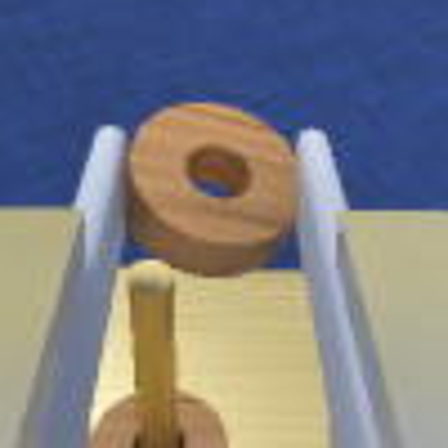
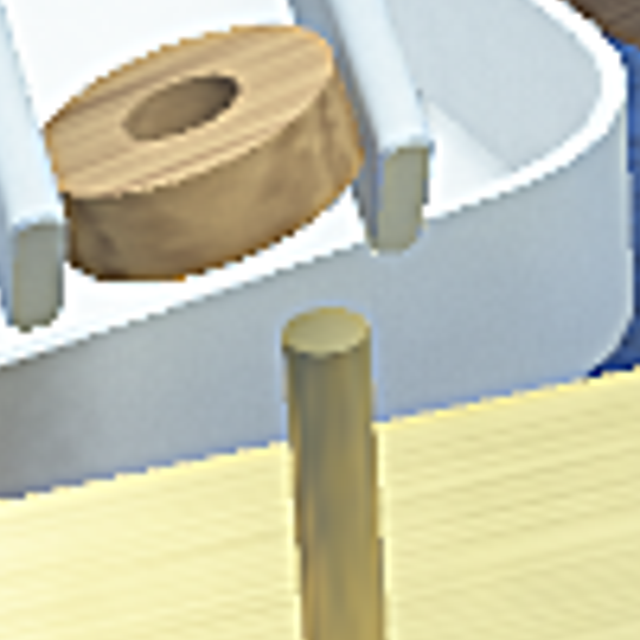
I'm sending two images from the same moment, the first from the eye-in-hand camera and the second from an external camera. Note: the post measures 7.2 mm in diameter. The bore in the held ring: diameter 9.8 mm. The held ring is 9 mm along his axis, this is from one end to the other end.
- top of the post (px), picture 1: (150, 276)
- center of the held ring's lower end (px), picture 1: (204, 207)
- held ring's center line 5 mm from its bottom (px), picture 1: (212, 186)
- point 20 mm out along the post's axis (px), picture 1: (145, 183)
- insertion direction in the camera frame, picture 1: [-0.06, 0.67, 0.74]
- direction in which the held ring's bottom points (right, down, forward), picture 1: [-0.30, 0.56, 0.77]
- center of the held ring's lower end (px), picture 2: (215, 198)
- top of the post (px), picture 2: (325, 330)
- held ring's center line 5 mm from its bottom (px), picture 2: (196, 146)
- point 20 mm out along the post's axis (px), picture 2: (312, 118)
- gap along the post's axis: 14.8 mm
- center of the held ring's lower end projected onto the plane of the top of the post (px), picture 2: (227, 355)
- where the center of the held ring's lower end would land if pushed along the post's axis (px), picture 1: (204, 273)
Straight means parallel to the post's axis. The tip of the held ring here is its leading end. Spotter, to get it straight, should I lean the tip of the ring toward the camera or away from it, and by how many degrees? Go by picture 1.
Toward the camera, 7°
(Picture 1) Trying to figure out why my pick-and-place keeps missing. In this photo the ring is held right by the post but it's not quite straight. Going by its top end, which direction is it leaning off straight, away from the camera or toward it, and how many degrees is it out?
Toward the camera, 7°
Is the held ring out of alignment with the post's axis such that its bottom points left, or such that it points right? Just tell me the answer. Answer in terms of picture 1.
left
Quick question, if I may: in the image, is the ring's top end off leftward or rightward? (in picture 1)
It is off 13° rightward.
